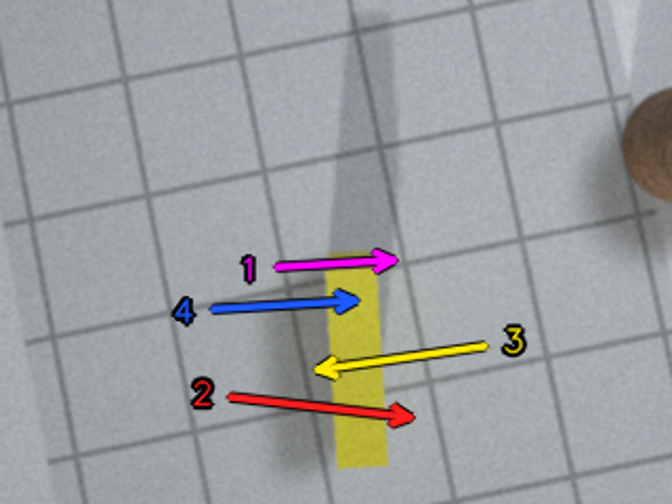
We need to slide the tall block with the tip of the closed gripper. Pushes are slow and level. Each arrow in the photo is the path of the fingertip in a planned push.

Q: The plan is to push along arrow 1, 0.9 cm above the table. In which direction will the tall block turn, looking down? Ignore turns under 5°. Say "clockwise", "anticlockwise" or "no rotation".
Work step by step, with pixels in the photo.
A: The push goes from [277, 267] to [392, 260].
In the photo, it goes mostly right.
The center of mass is at [354, 346]. Projected to the push's height, it's at [353, 333].
The push's line passes above the center of mass.
Pushing right, above the center of mass, turns it clockwise.
Answer: clockwise
